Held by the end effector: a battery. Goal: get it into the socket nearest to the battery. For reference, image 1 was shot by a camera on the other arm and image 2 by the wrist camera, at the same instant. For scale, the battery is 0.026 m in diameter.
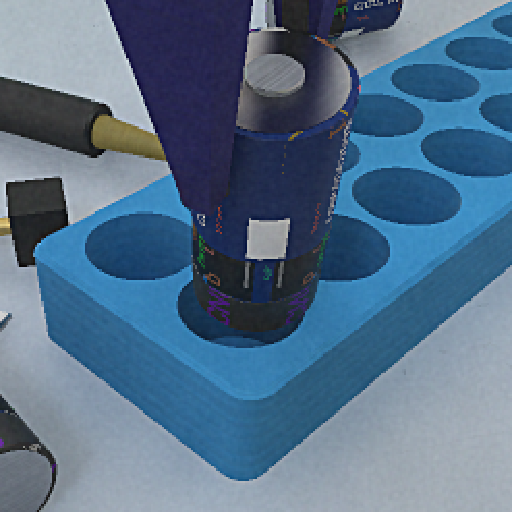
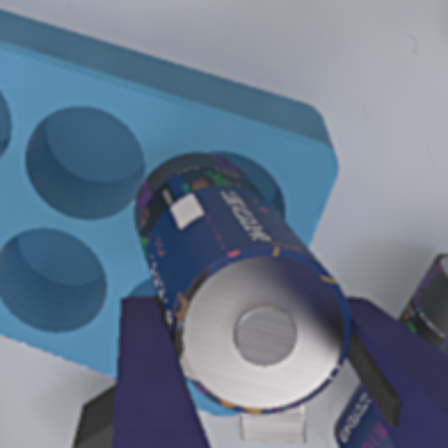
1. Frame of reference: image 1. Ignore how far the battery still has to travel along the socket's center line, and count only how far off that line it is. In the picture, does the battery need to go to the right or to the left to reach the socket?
It needs to go to the left.
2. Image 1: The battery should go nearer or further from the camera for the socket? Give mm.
Nearer, 4 mm.
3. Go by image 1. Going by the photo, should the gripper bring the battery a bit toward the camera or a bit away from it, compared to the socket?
A bit toward the camera, 4 mm.
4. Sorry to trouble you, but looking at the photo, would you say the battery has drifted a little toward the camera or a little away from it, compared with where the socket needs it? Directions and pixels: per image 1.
away
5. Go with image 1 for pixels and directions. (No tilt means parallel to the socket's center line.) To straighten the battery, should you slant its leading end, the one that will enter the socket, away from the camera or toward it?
toward
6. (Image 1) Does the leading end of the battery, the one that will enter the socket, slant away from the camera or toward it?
away
